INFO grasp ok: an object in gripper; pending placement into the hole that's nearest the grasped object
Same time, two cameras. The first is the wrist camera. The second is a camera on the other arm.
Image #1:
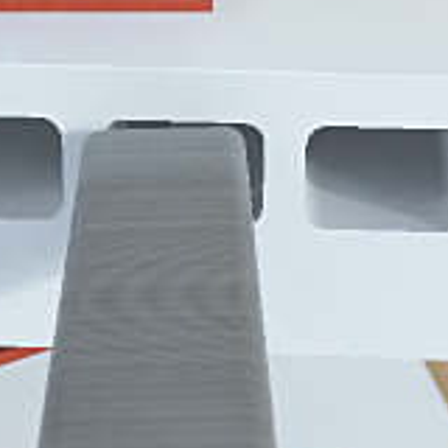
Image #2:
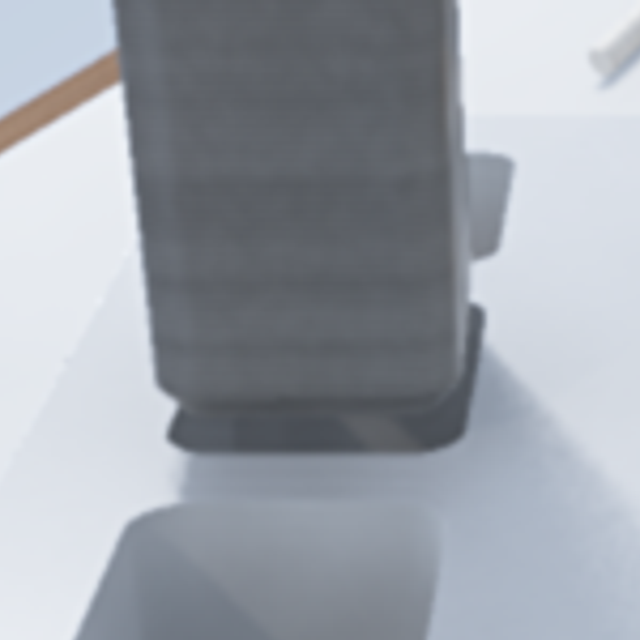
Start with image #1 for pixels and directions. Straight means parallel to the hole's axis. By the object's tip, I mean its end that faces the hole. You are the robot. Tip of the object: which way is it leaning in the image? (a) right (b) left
b
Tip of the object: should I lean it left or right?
Right.
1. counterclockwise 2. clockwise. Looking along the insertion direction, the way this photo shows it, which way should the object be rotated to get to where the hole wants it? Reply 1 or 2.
2
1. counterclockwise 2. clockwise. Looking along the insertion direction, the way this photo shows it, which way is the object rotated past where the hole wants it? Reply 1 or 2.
1
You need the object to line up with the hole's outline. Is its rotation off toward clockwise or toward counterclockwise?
It's off toward counterclockwise.
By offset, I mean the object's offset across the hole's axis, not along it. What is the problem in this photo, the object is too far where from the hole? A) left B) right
A
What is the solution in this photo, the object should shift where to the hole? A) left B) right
B
